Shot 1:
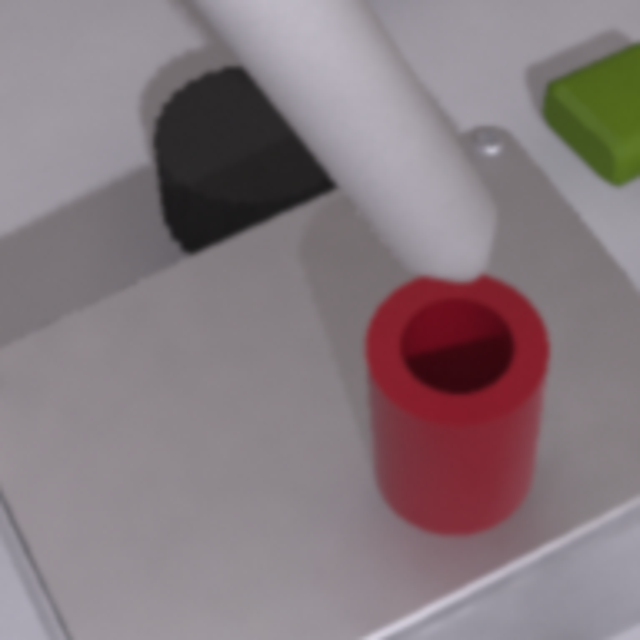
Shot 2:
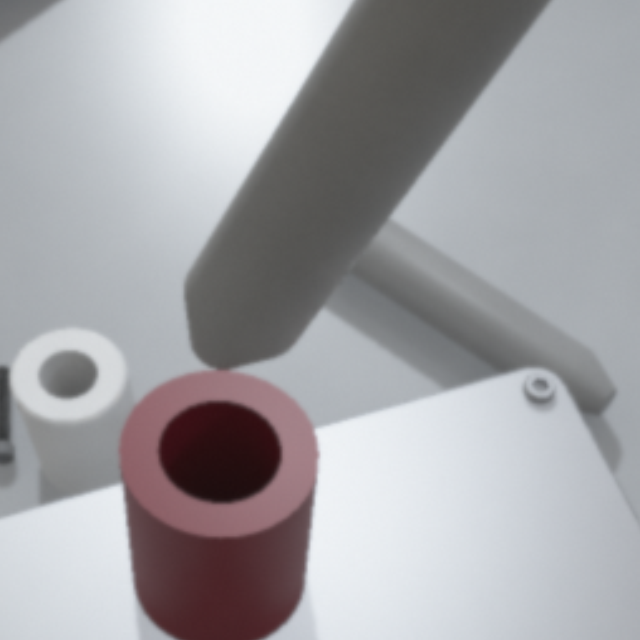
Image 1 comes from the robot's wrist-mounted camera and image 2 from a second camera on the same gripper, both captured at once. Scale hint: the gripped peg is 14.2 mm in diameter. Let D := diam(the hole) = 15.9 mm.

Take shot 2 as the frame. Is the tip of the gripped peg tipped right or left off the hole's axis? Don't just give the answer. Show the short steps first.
Tip at (216, 347)
50 mm back along its center line: (413, 54)
If it were straight, that would be at (215, 9)
The difference has a component of 200.6 px right
At about 11.17 px/mm, that's 200.6 / 11.17 = 18.0 mm
Its rear end leans asin(18.0 / 50) = 21° that way, so its tip points left
So: Left
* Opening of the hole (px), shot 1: (457, 345)
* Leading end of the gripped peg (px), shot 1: (465, 260)
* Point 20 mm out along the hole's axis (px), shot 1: (459, 260)
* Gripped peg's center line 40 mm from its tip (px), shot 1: (333, 71)
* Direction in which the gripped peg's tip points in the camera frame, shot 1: [0.49, 0.34, 0.80]
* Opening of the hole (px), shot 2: (220, 451)
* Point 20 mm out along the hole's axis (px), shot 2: (220, 360)
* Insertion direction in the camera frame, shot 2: [-0.19, 0.44, 0.88]
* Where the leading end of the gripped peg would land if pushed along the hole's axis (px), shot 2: (216, 444)
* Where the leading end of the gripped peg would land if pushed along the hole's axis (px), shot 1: (462, 351)
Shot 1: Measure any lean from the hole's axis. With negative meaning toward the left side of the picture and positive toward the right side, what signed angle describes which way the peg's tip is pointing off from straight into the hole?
+21°
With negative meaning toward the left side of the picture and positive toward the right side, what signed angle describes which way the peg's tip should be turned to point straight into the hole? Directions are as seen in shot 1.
-21°
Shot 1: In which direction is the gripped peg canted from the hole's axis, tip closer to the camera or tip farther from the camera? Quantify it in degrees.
Farther, 5°
